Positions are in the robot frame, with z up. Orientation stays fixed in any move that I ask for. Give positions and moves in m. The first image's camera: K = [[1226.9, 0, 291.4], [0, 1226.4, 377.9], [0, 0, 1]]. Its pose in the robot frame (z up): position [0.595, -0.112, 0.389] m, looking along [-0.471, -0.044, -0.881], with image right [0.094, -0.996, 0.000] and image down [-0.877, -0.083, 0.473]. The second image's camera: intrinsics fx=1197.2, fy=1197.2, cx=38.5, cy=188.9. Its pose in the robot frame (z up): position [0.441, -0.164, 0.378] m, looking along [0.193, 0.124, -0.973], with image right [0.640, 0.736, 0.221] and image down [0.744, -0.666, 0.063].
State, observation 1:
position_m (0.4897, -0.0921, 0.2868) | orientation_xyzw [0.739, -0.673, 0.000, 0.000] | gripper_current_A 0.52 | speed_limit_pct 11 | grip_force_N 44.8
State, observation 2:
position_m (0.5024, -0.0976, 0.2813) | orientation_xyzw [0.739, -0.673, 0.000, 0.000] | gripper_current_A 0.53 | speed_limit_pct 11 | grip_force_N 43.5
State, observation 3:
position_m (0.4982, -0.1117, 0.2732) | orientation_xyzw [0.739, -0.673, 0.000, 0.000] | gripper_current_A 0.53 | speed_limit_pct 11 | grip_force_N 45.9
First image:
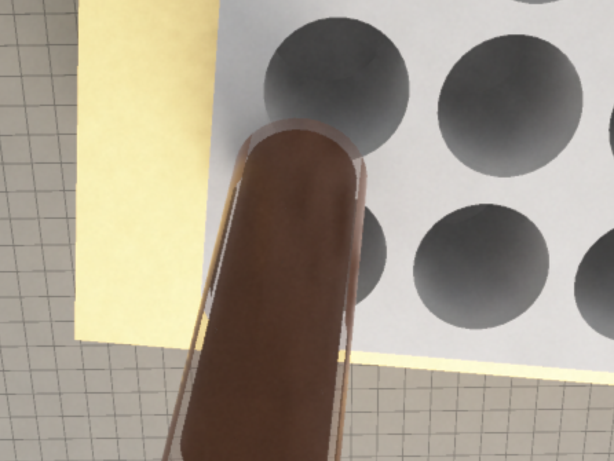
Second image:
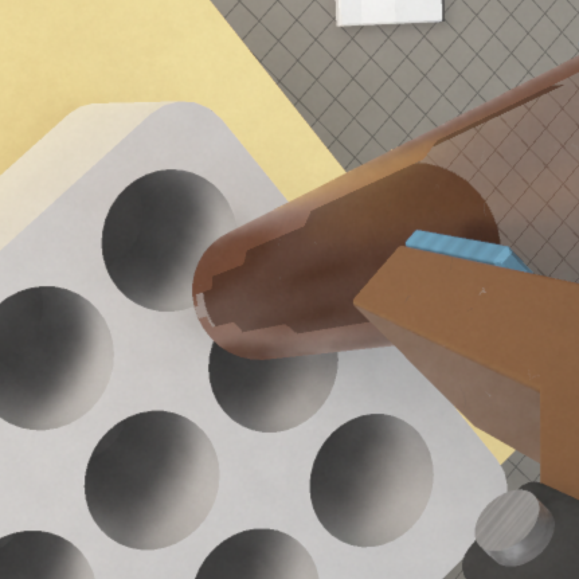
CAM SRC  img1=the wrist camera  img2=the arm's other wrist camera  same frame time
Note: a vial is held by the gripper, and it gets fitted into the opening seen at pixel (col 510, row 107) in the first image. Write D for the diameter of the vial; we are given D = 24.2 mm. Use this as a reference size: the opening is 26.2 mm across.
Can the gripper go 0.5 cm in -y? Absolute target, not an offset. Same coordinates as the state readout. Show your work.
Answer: Now at (0.4982, -0.1117, 0.2732)
Move by (0.0000, -0.0050, 0.0000)
x: 0.4982 + 0.0000 = 0.4982
y: -0.1117 - 0.0050 = -0.1167
z: 0.2732 + 0.0000 = 0.2732
So: (0.4982, -0.1167, 0.2732)

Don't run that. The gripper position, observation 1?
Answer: (0.4897, -0.0921, 0.2868)

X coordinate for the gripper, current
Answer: 0.4982 m
